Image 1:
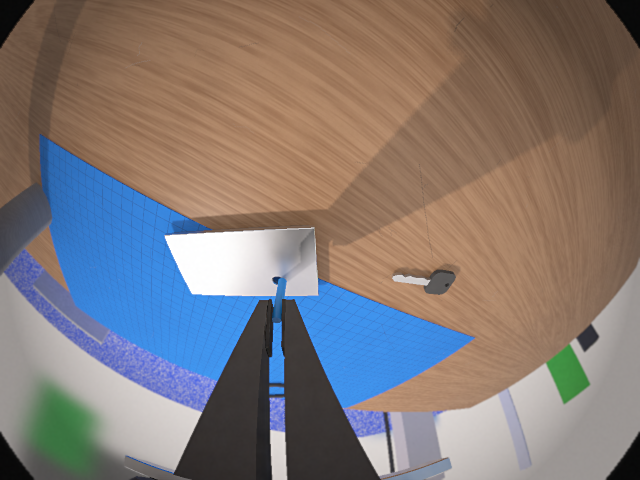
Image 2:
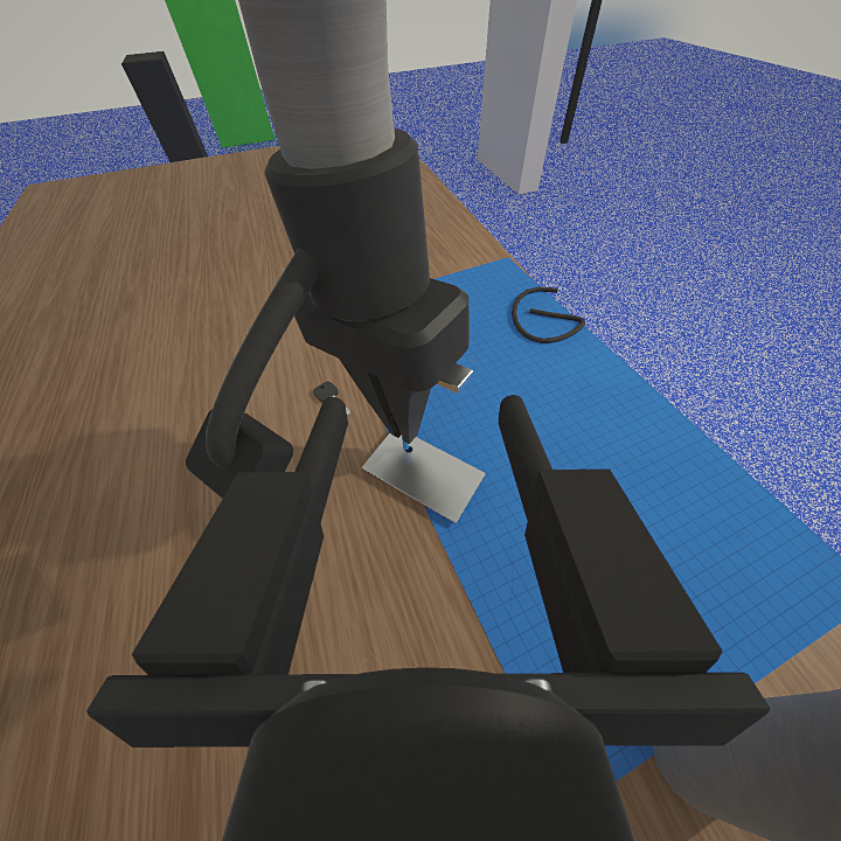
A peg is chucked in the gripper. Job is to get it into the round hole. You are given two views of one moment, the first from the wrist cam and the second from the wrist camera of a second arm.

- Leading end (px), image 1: [282, 281]
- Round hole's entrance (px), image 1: [277, 280]
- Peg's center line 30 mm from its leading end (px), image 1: [276, 318]
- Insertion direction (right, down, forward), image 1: [-0.01, -0.56, 0.83]
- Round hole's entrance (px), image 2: [408, 449]
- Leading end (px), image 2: [406, 447]
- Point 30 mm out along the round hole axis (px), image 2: [407, 430]
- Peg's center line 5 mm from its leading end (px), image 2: [405, 444]
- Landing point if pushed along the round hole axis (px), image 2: [406, 447]
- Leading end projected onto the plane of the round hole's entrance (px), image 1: [282, 280]
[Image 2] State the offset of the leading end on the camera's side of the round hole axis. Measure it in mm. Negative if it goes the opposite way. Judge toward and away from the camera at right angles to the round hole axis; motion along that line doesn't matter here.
-2.3
